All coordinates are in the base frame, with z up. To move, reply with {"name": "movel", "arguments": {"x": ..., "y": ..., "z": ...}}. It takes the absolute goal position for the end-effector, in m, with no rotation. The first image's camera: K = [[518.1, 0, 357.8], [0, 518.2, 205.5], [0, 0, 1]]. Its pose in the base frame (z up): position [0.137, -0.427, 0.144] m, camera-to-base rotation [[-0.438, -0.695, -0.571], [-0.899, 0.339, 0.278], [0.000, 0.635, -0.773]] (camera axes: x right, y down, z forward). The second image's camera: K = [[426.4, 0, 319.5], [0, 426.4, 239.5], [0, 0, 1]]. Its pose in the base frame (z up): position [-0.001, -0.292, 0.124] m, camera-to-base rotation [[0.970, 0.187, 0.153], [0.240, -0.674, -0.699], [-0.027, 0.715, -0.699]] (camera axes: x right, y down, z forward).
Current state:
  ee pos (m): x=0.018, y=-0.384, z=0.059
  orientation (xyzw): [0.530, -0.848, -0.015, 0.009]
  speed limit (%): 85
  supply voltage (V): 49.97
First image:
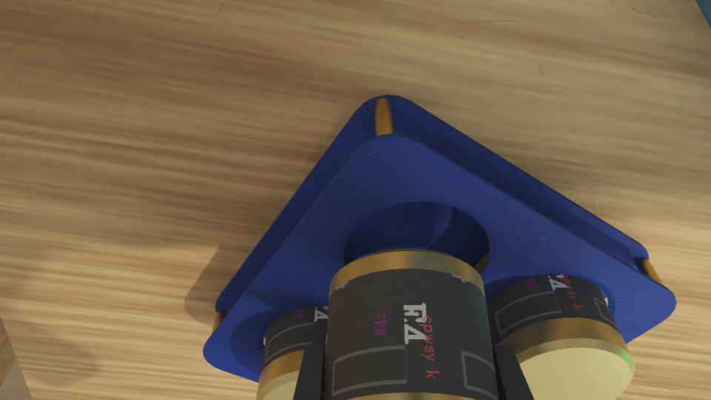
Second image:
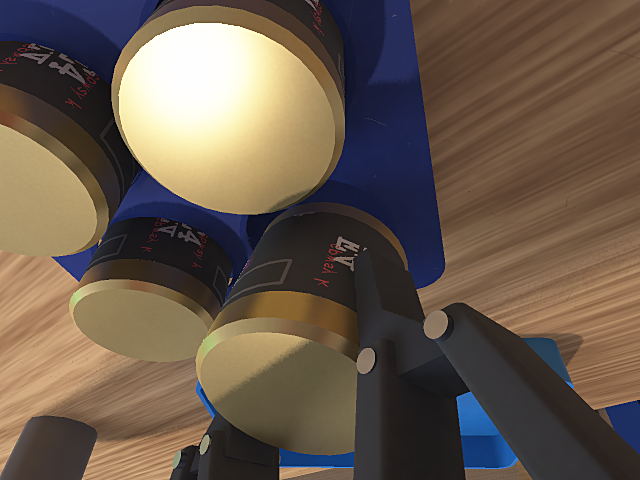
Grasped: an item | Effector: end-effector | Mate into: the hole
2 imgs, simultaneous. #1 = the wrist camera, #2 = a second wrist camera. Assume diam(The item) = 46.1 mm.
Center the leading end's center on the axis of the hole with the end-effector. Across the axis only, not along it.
{"name": "movel", "arguments": {"x": 0.014, "y": -0.387, "z": 0.059}}
